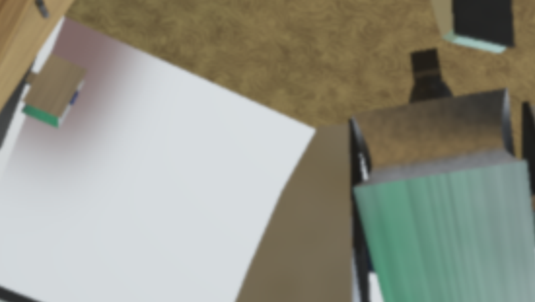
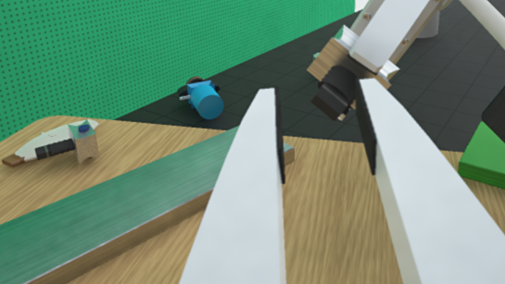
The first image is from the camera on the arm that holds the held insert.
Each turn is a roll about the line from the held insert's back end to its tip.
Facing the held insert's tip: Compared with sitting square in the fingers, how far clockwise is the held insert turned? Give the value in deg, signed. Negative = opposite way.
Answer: +5
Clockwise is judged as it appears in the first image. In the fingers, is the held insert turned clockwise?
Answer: No
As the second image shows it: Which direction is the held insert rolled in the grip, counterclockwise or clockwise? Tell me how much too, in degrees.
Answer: Clockwise, 5°
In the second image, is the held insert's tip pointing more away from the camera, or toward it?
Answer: Toward
